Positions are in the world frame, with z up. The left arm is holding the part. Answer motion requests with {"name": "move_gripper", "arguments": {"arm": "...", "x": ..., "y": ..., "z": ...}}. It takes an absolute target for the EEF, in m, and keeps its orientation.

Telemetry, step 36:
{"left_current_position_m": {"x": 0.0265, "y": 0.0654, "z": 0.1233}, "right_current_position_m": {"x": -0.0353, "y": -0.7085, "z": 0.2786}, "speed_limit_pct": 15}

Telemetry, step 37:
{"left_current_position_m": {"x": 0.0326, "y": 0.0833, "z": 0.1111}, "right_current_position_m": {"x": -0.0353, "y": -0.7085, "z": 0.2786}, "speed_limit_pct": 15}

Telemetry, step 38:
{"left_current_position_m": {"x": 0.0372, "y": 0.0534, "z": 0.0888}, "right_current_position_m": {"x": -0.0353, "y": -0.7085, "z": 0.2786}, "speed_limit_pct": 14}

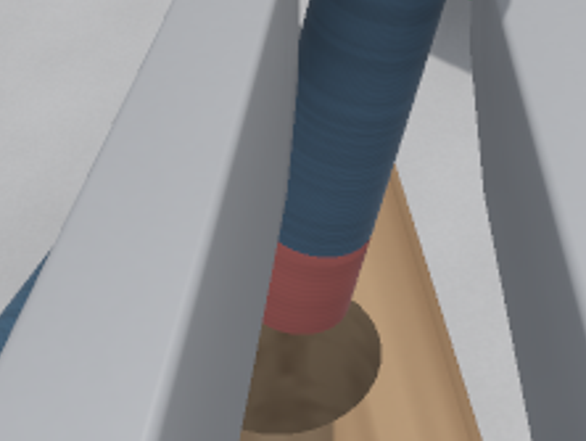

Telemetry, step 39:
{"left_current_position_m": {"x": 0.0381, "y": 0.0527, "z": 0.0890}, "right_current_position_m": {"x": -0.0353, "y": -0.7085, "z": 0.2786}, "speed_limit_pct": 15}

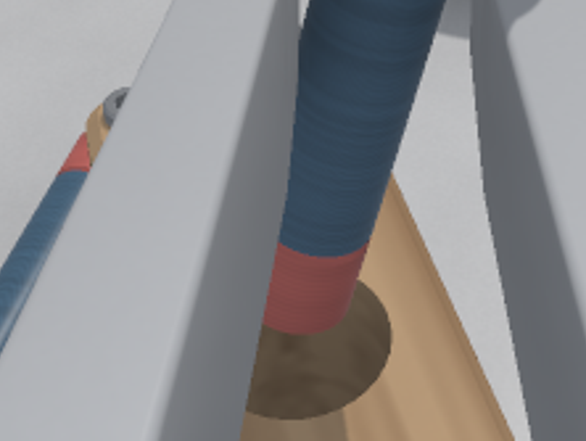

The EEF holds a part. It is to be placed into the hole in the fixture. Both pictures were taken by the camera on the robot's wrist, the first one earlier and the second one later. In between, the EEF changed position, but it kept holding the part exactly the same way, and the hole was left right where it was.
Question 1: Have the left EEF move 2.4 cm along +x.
{"name": "move_gripper", "arguments": {"arm": "left", "x": 0.0621, "y": 0.0527, "z": 0.0890}}
